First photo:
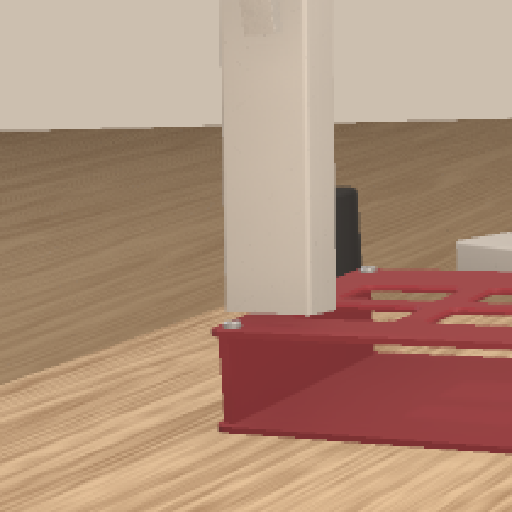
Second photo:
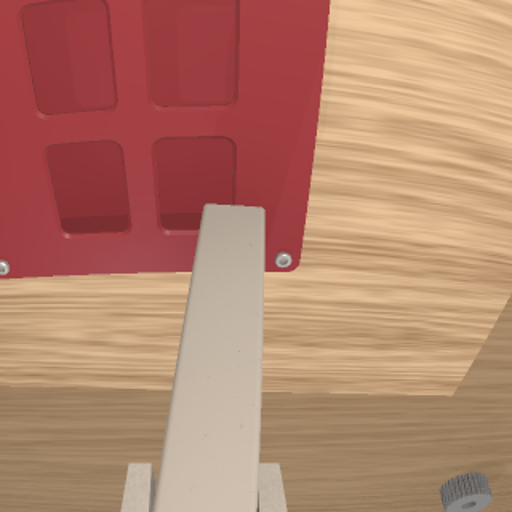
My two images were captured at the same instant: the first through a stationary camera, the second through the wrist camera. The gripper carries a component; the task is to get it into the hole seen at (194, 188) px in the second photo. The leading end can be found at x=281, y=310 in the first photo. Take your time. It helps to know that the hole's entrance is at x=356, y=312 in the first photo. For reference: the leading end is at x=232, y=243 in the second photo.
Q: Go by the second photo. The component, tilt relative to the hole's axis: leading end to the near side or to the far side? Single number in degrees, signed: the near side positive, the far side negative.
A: -0.5
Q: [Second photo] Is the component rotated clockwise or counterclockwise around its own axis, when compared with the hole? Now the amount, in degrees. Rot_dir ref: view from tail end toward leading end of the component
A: Clockwise, 0.6°
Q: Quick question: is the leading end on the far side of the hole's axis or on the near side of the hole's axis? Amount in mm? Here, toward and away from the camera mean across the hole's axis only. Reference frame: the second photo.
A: Far side, 18.4 mm
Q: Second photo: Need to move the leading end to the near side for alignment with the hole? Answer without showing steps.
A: Yes
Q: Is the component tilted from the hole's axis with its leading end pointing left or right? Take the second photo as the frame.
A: Right
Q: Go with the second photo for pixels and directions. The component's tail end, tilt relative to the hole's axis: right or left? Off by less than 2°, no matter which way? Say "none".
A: Left
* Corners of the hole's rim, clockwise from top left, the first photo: x=291, y=317, x=323, y=303, x=421, y=306, x=391, y=321
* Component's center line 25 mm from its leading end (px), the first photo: x=279, y=221
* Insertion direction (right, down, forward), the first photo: [0.08, 0.99, 0.13]
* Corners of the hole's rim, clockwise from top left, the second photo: x=154, y=140, x=233, y=139, x=231, y=231, x=161, y=232
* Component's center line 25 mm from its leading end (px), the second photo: x=227, y=299
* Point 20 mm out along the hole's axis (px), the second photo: x=193, y=228
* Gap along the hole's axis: 2.0 mm
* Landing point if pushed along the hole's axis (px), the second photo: x=232, y=239
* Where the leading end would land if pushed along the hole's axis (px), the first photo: x=281, y=317
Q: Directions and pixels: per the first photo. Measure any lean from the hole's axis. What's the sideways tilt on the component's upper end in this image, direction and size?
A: Right, 2.6°
